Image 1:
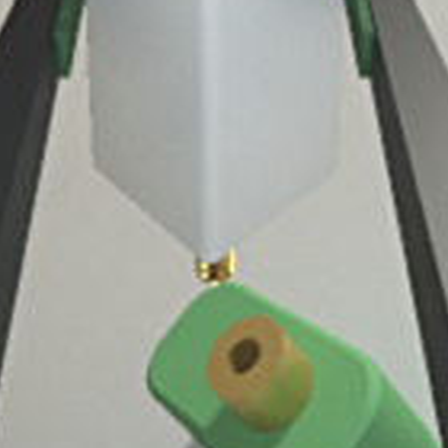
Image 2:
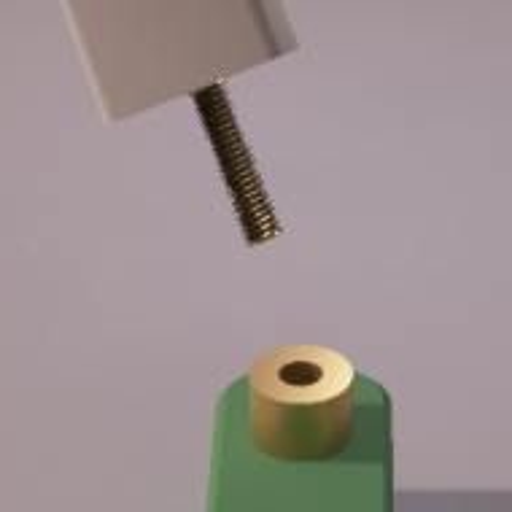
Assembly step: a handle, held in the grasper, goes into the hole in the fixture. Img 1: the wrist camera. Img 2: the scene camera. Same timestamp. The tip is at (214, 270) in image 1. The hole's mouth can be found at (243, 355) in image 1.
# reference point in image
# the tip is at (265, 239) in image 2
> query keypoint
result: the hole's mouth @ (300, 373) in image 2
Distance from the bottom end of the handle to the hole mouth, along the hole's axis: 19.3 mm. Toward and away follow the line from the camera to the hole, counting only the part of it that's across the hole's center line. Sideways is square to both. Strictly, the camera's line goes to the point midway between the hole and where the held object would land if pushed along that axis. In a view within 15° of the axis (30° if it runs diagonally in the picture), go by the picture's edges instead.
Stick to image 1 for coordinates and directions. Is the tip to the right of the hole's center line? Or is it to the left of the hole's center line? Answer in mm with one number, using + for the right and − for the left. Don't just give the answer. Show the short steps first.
Tip at (214, 270), hole at (243, 355)
Gap along the axis ≈ 19.3 mm
Pushed straight in, it lands at (277, 341)
Its miss has a component of 34.3 px to the right
Scale that way ≈ 6.32 px/mm
Offset = 34.3 / 6.32 = 5.4 mm
Final answer: 5.4
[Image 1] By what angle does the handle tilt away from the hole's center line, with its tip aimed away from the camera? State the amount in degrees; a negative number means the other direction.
20
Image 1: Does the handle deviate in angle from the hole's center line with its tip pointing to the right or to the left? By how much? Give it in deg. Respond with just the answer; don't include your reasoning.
25 degrees left
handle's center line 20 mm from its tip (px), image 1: (214, 175)
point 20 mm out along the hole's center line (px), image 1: (177, 283)
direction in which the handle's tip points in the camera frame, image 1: [0.00, 0.83, 0.56]
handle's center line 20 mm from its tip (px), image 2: (211, 99)
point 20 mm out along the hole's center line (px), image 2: (298, 250)
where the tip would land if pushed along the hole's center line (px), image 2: (268, 357)
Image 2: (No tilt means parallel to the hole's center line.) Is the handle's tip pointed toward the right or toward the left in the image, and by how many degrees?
Toward the right, 20°
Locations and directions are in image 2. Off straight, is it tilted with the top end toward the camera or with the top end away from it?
Top away
